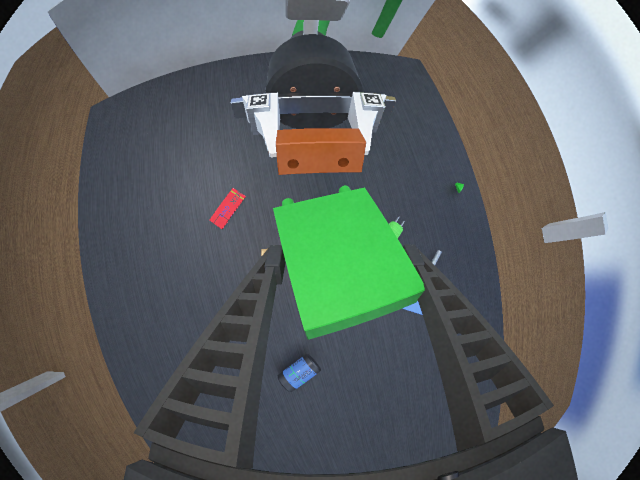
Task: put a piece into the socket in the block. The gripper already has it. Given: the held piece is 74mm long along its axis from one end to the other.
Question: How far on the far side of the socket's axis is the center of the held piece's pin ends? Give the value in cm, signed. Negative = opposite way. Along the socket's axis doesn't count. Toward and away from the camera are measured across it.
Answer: 0.2

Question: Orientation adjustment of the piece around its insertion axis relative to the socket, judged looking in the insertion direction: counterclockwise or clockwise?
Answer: clockwise

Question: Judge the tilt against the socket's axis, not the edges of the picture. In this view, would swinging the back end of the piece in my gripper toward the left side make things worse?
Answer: No

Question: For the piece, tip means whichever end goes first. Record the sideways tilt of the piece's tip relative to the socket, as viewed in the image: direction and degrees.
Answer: Left, 11°

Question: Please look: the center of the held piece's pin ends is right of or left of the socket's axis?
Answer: Left

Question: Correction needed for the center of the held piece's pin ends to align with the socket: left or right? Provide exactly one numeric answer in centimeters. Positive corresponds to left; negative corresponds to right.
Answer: -0.4

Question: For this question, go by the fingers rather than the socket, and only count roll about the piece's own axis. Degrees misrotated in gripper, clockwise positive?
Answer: -2°

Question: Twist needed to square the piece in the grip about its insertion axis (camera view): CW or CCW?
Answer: CW

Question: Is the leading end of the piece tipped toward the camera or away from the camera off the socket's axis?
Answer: Toward

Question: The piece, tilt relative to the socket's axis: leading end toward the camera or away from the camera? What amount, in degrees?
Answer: Toward, 2°

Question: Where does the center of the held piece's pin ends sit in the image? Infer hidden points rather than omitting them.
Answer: (316, 195)

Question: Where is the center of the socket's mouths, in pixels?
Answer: (318, 162)

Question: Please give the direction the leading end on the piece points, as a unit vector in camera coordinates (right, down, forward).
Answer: [-0.28, -0.75, 0.60]

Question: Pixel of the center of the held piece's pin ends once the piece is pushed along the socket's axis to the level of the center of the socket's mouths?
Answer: (312, 166)

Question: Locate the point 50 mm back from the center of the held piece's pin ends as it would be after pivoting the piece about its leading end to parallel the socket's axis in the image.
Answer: (326, 271)
